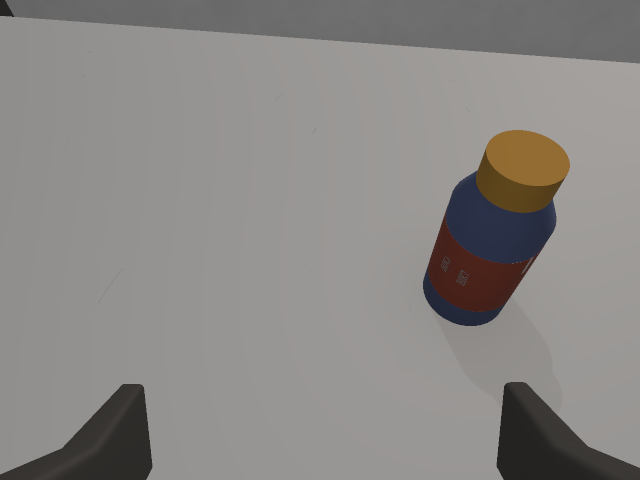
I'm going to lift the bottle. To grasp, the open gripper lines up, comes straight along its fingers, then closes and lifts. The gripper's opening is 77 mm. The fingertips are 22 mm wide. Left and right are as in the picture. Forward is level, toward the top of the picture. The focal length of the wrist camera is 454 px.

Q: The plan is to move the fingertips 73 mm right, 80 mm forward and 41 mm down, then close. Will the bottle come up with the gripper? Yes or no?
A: Yes

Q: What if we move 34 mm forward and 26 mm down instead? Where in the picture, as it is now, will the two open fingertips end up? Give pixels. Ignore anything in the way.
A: [199, 335] and [448, 334]

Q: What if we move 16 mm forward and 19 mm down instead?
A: [183, 384] and [464, 383]
